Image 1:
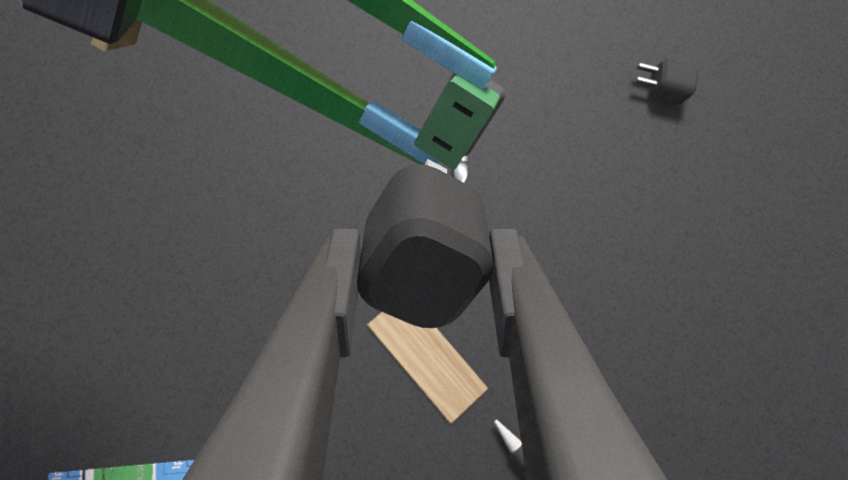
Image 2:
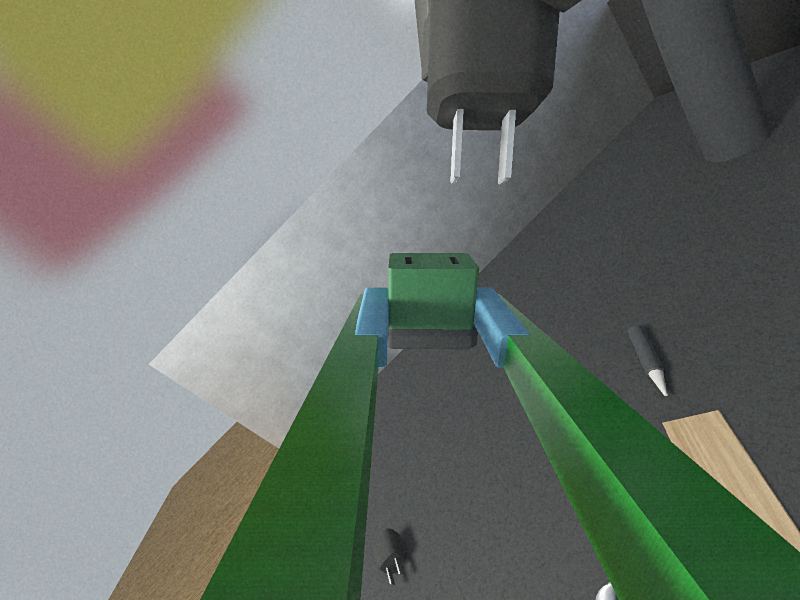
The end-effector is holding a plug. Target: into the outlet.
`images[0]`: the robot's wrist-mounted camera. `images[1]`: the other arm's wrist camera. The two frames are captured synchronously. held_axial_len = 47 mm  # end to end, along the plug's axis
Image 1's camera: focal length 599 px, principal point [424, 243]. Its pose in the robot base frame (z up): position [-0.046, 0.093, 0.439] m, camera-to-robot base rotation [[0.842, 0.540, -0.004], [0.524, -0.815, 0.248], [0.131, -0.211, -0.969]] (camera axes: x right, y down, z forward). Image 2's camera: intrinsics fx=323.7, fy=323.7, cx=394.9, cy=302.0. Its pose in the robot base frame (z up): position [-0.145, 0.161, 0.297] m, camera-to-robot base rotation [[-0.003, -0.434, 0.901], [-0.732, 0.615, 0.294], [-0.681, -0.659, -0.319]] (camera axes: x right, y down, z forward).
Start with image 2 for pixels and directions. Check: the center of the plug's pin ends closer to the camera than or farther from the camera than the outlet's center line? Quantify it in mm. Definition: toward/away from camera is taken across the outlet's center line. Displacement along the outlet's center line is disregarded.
Farther, 4.0 mm
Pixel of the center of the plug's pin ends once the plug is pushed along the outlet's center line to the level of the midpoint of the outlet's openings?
[472, 258]
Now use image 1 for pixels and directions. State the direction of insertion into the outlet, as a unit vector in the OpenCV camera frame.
[0.22, -0.42, 0.88]
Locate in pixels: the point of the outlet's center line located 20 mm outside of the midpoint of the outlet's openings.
[439, 145]
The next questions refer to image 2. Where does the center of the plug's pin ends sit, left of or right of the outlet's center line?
Right
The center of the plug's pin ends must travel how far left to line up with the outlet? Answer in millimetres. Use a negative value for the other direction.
11.3
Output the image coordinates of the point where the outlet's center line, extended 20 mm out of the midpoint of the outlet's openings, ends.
[434, 184]
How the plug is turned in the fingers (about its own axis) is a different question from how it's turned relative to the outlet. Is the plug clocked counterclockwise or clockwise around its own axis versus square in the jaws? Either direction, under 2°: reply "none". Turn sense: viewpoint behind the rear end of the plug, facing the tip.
Clockwise
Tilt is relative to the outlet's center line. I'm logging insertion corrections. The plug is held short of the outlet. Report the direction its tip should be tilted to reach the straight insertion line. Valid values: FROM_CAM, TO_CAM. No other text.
FROM_CAM
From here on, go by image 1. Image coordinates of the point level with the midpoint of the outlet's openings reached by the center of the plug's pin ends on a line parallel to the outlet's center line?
[439, 160]
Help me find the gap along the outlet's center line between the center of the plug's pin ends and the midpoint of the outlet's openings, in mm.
20.6 mm
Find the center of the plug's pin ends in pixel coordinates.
[424, 182]
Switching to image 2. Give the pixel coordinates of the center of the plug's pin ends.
[479, 181]
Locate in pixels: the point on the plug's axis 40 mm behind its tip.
[489, 10]
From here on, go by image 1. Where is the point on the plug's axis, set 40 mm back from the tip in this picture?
[424, 266]
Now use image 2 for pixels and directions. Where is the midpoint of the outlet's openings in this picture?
[431, 260]
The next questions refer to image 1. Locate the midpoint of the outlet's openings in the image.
[452, 126]
